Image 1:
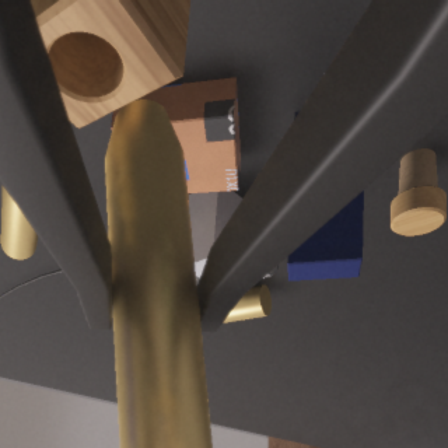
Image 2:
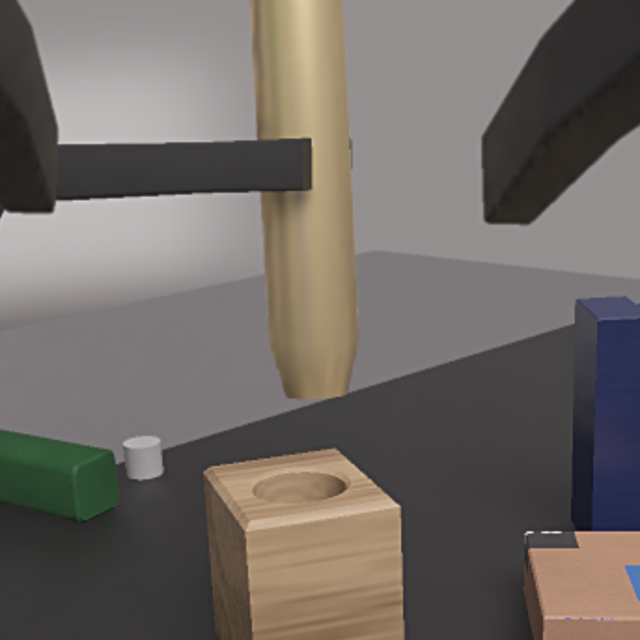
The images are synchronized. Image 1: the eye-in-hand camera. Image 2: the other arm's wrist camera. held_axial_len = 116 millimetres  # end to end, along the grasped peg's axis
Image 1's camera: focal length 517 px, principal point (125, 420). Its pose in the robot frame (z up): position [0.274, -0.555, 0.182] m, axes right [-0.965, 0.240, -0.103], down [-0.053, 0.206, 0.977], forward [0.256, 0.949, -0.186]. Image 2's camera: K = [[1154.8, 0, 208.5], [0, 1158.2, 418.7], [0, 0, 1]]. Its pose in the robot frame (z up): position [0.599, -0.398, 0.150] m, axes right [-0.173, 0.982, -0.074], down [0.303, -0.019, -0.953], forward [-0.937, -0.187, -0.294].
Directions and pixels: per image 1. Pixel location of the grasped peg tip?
(141, 122)

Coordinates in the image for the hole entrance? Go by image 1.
(85, 69)

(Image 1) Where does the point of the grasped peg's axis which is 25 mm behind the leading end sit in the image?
(146, 194)

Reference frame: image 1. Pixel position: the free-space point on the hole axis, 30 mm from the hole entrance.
(73, 156)

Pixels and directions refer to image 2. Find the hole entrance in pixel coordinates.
(298, 484)

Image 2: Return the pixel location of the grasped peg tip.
(316, 395)

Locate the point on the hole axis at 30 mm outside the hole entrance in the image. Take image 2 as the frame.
(292, 366)

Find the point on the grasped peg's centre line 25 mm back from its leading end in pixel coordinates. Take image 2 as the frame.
(311, 297)

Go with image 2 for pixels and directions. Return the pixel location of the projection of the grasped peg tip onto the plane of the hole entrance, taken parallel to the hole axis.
(319, 458)

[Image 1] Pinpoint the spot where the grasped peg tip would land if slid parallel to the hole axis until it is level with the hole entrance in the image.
(147, 72)

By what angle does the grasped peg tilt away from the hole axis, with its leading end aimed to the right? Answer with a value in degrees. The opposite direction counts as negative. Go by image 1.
-9

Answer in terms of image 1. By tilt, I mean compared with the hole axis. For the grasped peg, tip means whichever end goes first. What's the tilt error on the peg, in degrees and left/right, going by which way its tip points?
9° left

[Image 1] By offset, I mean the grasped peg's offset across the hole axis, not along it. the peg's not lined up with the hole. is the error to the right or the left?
to the right

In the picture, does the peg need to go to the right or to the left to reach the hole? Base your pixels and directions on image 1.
It needs to go to the left.

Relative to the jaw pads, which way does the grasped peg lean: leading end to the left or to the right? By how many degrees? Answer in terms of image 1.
4 degrees left

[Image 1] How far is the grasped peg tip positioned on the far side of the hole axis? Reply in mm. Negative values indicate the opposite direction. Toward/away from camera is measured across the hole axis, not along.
-3.3

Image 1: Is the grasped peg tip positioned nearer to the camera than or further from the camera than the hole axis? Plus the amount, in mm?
3.3 mm nearer

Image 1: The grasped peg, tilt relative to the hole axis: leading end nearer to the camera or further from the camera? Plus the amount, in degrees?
5 degrees further

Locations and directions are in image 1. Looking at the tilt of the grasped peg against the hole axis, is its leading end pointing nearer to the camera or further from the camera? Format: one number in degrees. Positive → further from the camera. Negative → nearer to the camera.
+5

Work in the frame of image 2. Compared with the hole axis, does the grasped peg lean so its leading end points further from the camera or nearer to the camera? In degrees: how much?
10 degrees nearer

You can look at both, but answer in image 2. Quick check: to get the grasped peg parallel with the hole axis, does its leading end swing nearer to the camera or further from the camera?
further
